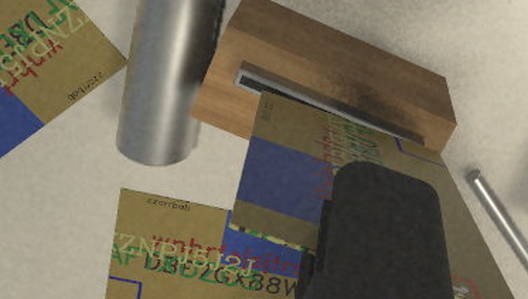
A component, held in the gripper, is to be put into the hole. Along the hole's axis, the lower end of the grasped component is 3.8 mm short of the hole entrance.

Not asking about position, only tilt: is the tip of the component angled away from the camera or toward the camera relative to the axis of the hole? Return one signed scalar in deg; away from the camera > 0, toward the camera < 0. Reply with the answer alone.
9

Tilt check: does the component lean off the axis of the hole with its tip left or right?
left

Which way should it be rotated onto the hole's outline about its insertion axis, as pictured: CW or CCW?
CW

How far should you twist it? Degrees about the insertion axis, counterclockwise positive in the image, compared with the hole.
-3

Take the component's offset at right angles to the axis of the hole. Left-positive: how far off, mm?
-6.3 mm

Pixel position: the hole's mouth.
(330, 116)

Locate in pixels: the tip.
(351, 122)

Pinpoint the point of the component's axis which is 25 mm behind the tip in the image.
(357, 152)

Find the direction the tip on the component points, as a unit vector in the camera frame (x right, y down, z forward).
[-0.09, -0.21, 0.97]

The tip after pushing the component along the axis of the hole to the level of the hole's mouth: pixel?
(352, 116)
